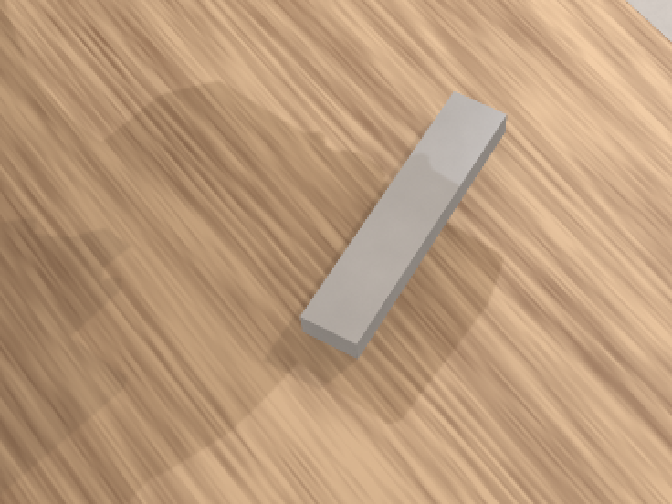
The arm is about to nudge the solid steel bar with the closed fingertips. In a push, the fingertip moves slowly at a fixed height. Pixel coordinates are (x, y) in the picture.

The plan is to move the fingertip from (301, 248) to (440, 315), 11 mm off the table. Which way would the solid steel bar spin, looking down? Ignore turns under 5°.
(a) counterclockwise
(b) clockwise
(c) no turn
a
